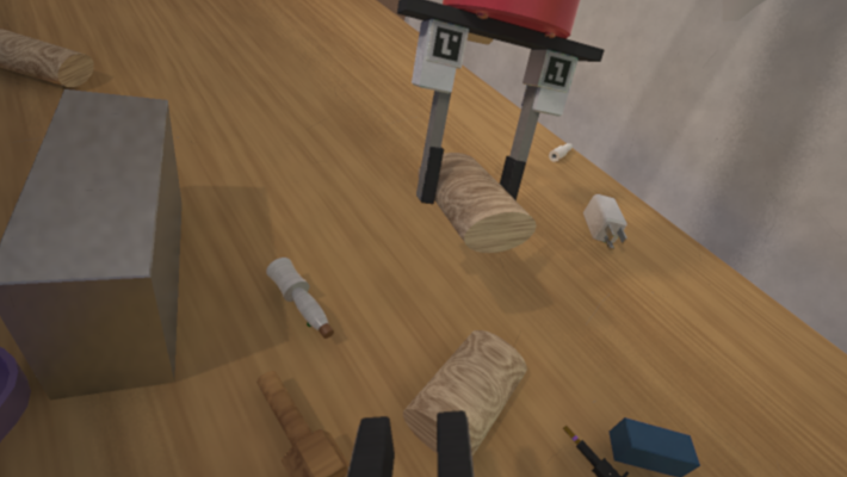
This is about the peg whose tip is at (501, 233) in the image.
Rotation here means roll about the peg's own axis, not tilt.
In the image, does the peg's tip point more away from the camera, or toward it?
toward
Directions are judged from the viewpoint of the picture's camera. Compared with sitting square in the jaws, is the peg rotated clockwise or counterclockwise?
counterclockwise
